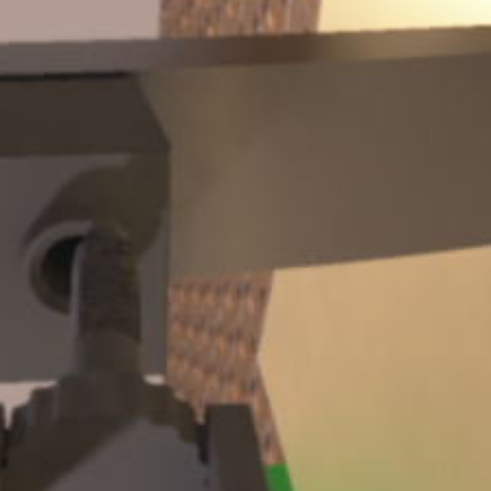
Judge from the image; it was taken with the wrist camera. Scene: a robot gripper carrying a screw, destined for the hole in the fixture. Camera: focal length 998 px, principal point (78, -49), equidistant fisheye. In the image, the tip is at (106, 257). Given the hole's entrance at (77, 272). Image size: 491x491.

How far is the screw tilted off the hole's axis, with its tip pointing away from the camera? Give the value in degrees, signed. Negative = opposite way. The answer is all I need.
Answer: -7
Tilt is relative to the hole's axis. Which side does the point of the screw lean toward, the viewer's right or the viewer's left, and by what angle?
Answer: The viewer's right, 8°
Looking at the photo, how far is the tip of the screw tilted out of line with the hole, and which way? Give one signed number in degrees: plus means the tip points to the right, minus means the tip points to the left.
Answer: 8°
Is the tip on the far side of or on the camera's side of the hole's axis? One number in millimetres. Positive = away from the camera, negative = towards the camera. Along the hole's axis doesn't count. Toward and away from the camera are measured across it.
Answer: -2.1
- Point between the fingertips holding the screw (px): (104, 427)
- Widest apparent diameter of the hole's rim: 73 px
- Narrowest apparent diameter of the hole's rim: 64 px
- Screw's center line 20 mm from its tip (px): (105, 336)
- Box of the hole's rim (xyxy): [41, 240, 114, 304]
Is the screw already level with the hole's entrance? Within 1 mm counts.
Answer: Yes
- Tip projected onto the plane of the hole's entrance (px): (105, 254)
